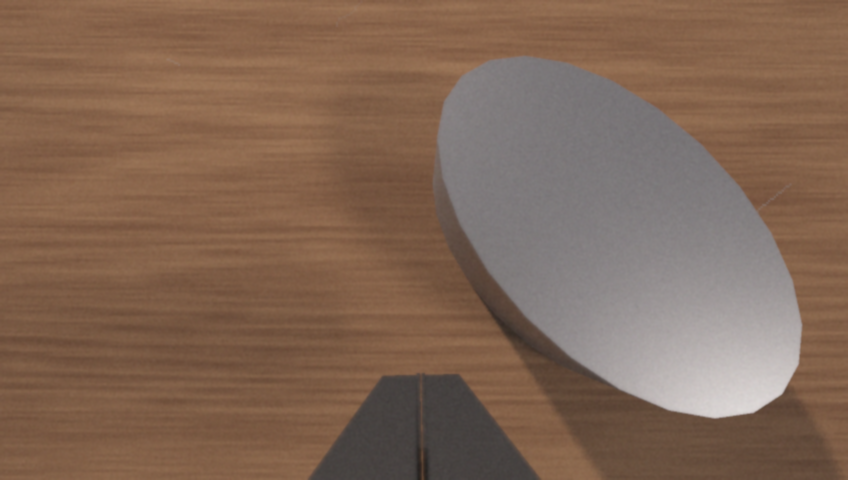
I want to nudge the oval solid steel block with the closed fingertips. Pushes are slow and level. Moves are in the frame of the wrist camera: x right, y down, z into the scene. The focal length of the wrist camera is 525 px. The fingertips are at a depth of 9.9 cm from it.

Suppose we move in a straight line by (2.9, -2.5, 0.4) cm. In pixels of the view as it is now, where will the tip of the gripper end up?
(571, 256)

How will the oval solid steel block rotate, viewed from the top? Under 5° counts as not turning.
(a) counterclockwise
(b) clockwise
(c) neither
c
